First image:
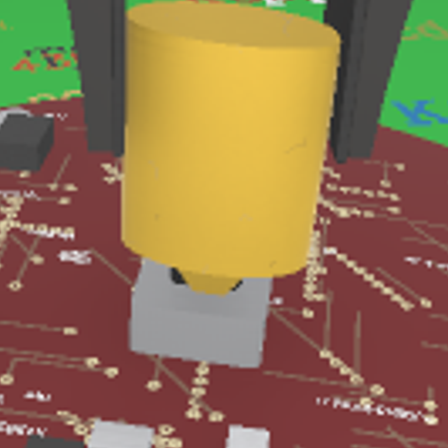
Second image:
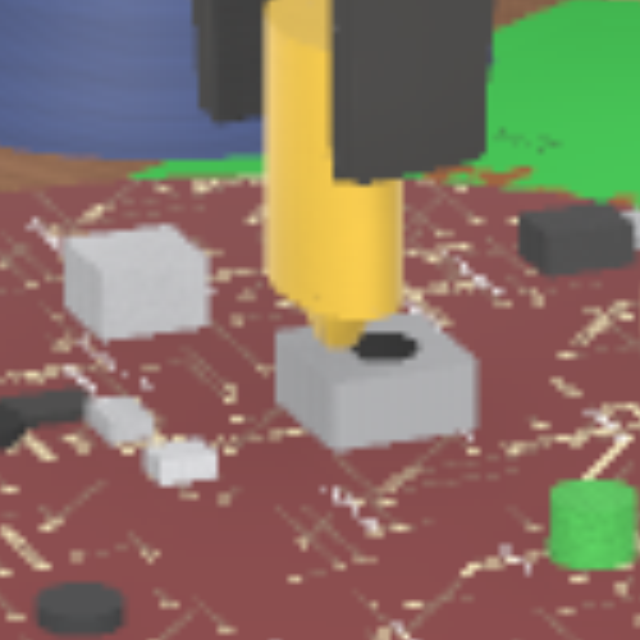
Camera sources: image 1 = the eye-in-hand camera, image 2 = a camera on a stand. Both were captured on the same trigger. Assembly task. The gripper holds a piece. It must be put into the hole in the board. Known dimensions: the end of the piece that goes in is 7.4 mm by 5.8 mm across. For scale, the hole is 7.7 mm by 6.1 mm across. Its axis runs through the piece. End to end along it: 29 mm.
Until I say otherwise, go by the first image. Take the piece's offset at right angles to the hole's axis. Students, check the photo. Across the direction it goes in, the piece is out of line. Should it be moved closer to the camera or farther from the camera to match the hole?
Farther

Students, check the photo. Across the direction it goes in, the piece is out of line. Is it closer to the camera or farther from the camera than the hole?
Closer

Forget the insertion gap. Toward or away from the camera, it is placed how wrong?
Too much toward the camera
